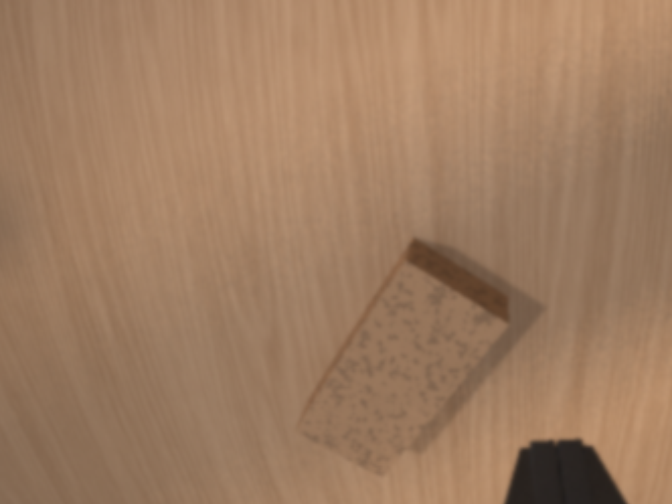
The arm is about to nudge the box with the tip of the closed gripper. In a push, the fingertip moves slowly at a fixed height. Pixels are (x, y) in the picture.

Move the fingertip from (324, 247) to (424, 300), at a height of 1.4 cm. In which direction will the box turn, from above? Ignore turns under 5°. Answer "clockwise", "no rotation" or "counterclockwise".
clockwise
